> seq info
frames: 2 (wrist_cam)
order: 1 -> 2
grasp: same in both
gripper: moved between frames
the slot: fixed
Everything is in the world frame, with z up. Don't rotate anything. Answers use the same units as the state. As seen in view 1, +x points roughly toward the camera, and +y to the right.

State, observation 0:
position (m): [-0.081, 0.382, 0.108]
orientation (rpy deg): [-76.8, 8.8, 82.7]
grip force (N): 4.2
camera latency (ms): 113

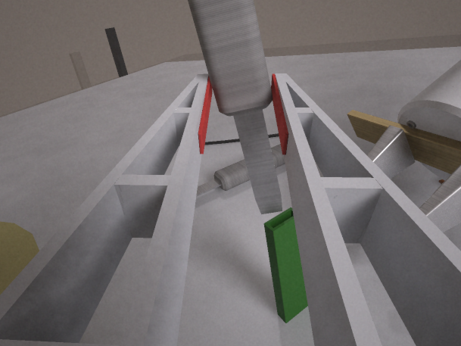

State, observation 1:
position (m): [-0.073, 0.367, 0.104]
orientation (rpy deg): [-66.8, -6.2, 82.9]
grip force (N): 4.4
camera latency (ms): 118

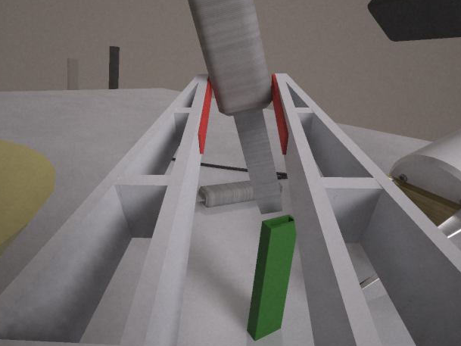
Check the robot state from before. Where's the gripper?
[-0.073, 0.367, 0.104]
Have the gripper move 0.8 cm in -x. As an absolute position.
[-0.081, 0.367, 0.104]
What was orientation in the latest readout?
[-66.8, -6.2, 82.9]
